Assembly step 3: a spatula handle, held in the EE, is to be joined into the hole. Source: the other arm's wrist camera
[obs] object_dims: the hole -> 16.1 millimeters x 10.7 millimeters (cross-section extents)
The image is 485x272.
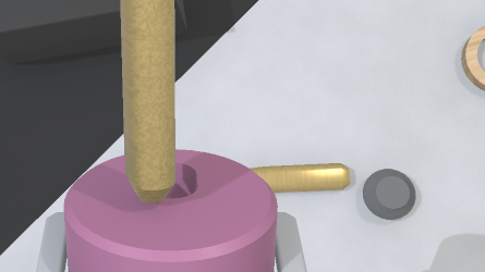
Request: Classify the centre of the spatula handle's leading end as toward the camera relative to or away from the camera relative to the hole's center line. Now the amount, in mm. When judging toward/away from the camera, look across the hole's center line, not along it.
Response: Toward, 10 mm
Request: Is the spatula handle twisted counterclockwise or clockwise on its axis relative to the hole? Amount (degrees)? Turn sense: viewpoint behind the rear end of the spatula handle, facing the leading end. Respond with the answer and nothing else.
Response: Counterclockwise, 18°
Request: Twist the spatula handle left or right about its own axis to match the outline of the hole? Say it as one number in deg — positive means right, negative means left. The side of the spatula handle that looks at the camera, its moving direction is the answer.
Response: -18
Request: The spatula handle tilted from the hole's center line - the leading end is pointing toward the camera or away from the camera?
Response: Toward
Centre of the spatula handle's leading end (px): (149, 194)
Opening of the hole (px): (172, 179)
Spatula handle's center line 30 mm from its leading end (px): (147, 52)
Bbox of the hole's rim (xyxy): [148, 163, 197, 198]
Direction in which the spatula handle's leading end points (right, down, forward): [0.02, 0.96, 0.28]
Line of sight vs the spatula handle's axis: 65°
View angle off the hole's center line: 61°
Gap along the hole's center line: 2 mm
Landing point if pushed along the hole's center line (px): (150, 203)
